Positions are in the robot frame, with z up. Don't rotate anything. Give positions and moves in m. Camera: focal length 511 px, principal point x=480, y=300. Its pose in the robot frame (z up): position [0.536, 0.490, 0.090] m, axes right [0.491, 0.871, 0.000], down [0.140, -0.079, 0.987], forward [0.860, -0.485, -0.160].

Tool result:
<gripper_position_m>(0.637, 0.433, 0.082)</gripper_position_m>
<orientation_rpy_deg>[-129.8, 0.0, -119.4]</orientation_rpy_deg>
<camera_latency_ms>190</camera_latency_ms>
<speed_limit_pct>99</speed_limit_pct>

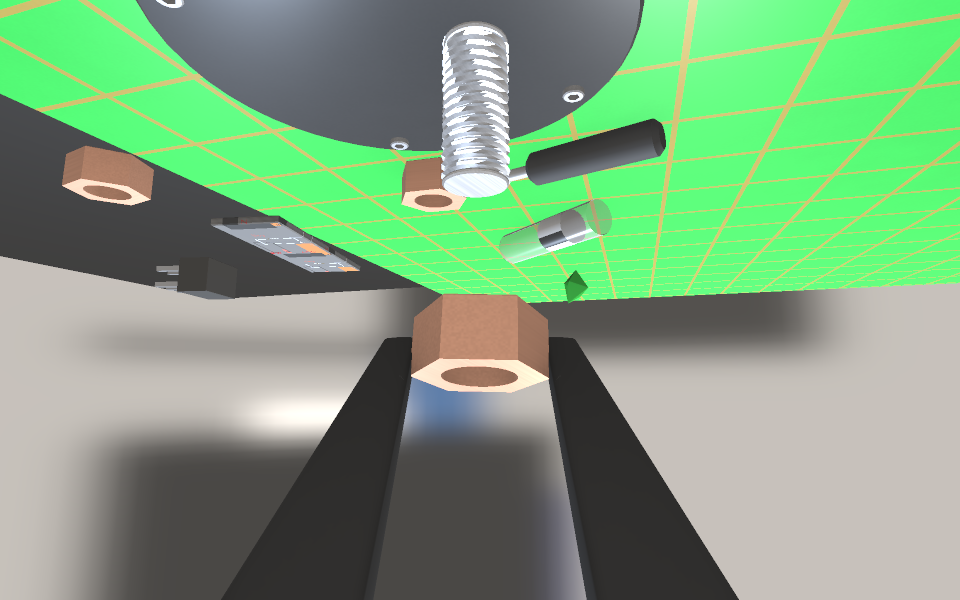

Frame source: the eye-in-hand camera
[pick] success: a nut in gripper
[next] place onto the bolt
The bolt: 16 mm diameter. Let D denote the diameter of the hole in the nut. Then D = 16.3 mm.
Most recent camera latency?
190 ms
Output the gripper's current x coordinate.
0.637
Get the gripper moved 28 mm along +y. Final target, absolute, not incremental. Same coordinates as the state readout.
(0.637, 0.461, 0.082)
